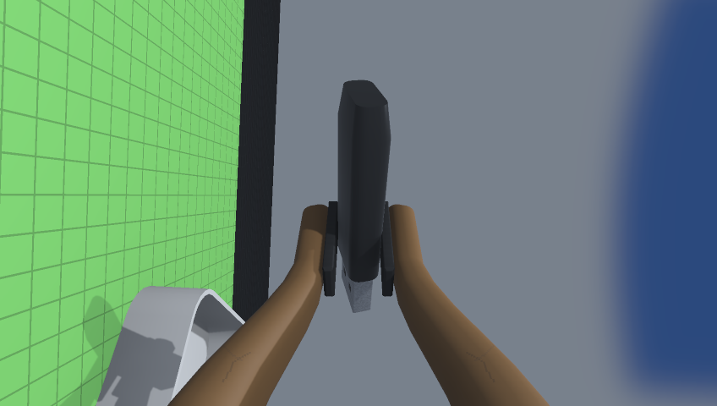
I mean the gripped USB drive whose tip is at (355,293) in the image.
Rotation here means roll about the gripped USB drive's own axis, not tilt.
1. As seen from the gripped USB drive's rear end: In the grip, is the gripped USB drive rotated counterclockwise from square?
yes
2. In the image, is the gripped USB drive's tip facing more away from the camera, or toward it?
away
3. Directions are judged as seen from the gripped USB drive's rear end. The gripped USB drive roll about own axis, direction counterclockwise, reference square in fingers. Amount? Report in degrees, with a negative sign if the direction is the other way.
15
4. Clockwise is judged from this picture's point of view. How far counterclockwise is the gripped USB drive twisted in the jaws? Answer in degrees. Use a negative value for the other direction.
15
